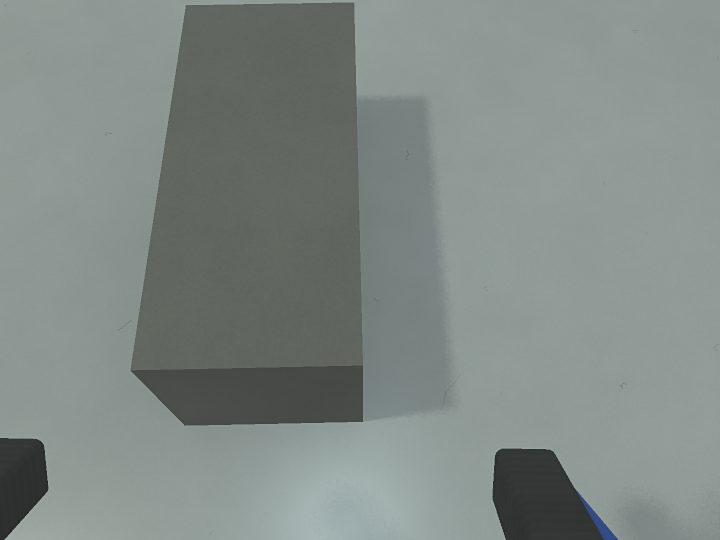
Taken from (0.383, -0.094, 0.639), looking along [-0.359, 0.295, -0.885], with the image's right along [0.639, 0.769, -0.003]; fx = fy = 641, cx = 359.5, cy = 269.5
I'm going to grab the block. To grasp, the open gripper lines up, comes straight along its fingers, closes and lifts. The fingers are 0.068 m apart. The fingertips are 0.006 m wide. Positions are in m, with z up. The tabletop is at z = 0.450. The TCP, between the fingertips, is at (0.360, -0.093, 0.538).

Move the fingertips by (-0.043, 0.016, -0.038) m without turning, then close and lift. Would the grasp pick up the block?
Yes

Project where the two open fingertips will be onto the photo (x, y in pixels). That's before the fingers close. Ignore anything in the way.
(94, 308) and (381, 313)
